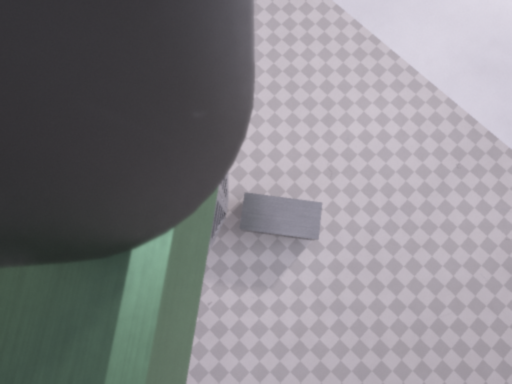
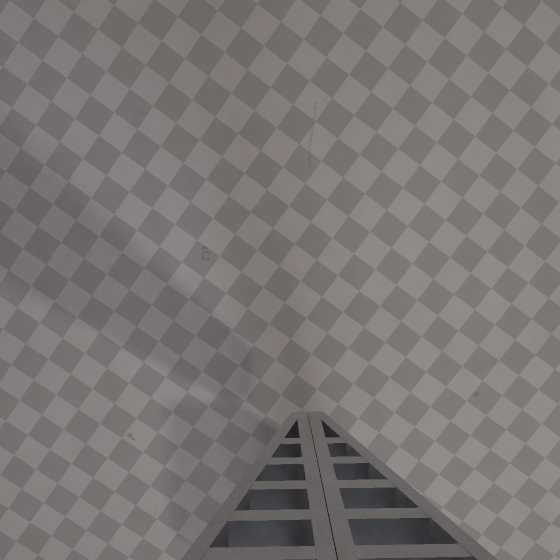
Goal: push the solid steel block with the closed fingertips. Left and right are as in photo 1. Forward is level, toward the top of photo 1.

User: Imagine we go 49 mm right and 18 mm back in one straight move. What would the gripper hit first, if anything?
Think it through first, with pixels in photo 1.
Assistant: Path of the gripper's tip: (213, 207) to (301, 238)
Height above the table: 13 mm to 13 mm
After 9 mm, a finger hits the solid steel block at (243, 202).
Answer: The solid steel block
